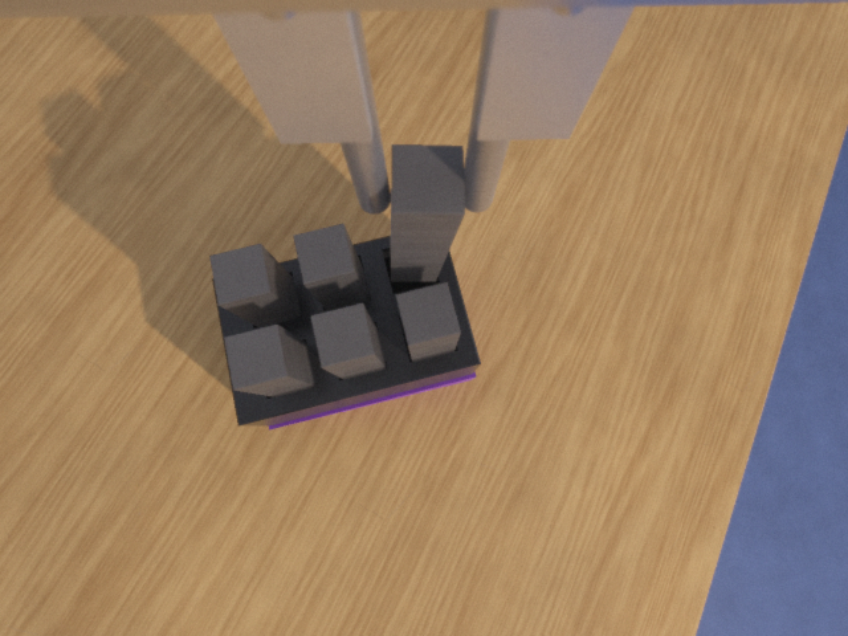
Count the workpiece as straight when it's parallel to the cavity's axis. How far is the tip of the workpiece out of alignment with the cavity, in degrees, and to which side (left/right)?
4 degrees, left

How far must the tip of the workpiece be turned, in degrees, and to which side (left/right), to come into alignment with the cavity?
4 degrees, right

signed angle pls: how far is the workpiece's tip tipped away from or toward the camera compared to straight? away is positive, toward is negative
+4°

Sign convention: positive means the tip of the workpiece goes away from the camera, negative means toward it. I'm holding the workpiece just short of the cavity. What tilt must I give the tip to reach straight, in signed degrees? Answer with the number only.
-4

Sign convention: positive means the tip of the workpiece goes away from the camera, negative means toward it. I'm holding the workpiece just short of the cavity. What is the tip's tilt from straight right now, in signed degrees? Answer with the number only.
4

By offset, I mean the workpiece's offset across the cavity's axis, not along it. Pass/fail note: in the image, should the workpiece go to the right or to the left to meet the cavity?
To the left

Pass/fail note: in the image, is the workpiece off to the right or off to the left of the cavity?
Off to the right

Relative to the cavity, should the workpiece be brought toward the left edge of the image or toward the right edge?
It should be brought toward the left edge.

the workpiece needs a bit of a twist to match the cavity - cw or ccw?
ccw
